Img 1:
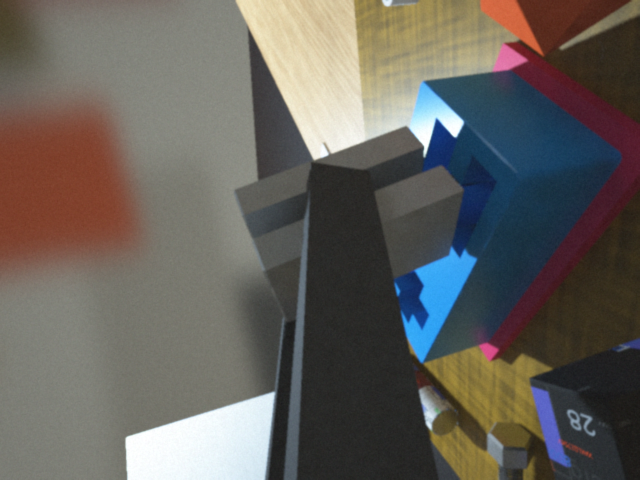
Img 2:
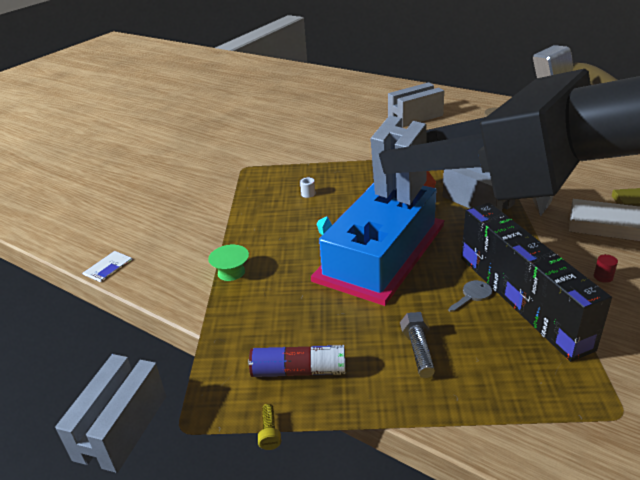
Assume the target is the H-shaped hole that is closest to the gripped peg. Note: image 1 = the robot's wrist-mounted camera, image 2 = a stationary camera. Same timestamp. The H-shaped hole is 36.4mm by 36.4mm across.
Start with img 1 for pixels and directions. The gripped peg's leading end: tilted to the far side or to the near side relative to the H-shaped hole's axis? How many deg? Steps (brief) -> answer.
If it were straight, the gripped peg would be seen about 60° from end-on
It's seen about 66° from end-on
Its tail end leans 66 - 60 = 6° to the far side, so its leading end points to the near side
Final answer: 6° to the near side
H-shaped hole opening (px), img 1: x=448, y=188
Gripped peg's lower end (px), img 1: x=430, y=191
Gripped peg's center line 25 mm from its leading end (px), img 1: x=367, y=216
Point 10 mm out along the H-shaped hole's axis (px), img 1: x=424, y=193
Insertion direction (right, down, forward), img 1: [0.95, -0.21, 0.25]
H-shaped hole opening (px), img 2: x=400, y=195
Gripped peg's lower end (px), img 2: x=400, y=188
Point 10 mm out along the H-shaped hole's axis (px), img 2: x=400, y=186
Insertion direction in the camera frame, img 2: [0.06, 0.82, 0.58]
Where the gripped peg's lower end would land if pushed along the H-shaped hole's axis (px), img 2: x=400, y=195
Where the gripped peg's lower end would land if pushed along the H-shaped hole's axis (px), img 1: x=448, y=187
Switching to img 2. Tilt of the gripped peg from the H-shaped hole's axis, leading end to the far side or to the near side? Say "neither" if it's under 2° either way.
Far side
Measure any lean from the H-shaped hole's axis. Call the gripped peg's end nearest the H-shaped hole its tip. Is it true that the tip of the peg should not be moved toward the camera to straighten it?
No
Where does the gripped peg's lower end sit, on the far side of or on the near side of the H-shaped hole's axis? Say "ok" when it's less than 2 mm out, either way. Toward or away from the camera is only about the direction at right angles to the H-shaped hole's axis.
ok
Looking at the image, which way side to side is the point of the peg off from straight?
Right
